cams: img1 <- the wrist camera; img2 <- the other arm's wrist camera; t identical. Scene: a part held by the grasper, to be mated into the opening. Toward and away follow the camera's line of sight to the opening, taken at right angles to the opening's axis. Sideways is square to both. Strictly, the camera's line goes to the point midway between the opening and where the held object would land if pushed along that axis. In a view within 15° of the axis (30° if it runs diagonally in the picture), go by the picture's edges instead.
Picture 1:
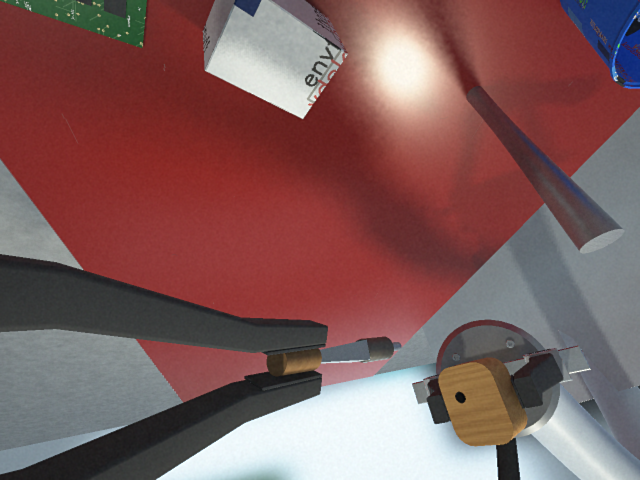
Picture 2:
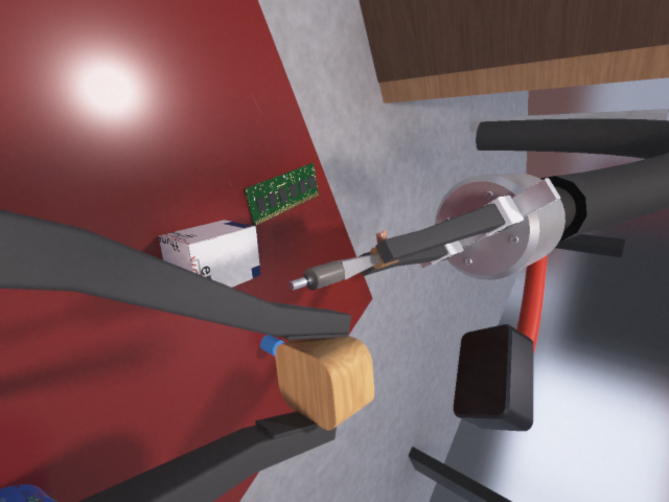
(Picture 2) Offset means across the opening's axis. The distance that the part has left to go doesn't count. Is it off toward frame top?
Yes

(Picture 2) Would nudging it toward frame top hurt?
Yes

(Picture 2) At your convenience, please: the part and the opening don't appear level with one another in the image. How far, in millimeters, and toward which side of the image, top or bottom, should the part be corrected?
Toward the bottom, 26.2 mm

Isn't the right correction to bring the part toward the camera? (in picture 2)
Yes

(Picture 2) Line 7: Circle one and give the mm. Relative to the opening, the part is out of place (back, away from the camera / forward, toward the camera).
Back, away from the camera, 13.7 mm

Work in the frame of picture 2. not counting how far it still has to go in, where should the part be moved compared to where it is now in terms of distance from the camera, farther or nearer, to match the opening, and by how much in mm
nearer, 13.7 mm
